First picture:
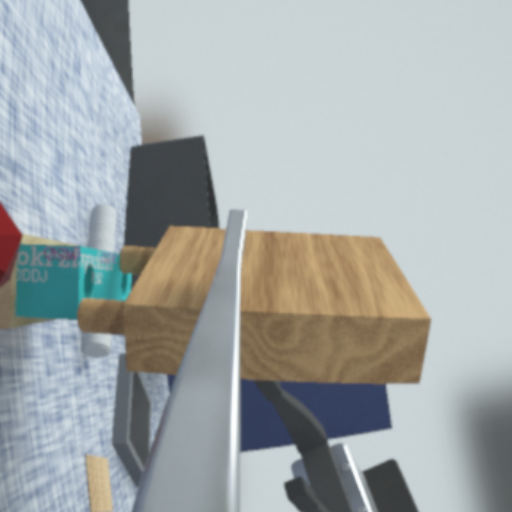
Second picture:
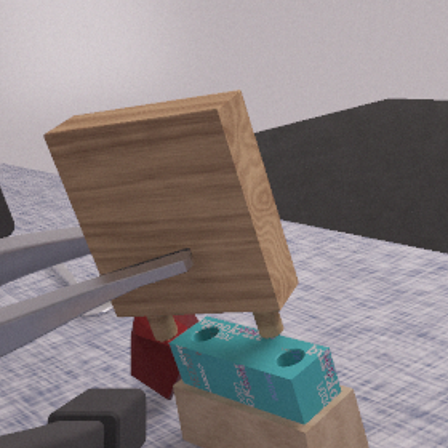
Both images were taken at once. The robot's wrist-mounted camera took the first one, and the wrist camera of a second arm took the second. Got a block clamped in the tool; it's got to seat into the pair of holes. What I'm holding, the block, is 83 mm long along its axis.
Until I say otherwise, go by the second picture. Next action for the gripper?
Roll the block 21° clockwise, as seen from its rear end. Move the block 8 mm right and 11 mm toward the camera. Then guide it straight in.
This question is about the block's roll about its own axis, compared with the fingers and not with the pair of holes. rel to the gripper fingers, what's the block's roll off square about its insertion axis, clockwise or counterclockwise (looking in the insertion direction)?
clockwise
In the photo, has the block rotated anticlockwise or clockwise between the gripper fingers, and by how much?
It has rotated 26° clockwise between the fingers.
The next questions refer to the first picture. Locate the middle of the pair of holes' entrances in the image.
(109, 283)
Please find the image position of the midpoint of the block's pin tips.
(103, 284)
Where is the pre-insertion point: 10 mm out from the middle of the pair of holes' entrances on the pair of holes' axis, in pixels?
(141, 284)
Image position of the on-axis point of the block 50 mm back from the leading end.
(282, 294)
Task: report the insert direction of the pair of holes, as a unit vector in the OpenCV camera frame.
[-1.00, -0.03, -0.02]
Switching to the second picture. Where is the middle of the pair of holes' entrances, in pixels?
(245, 345)
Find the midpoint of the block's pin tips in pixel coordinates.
(218, 334)
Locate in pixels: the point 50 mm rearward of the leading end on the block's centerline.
(172, 206)
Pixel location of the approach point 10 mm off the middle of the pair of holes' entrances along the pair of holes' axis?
(237, 320)
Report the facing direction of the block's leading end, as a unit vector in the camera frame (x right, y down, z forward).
[0.24, 0.88, 0.40]
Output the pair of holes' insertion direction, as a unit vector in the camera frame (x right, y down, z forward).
[0.23, 0.89, 0.39]
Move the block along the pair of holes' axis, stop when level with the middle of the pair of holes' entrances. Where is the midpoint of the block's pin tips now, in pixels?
(219, 338)
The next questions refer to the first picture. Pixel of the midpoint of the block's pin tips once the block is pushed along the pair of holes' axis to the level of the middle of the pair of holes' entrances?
(97, 283)
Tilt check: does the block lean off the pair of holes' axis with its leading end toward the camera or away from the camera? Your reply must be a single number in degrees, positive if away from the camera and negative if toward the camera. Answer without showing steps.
0
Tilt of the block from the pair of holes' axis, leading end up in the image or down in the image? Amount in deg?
Up, 1°
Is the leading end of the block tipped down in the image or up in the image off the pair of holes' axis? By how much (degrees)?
Up, 1°
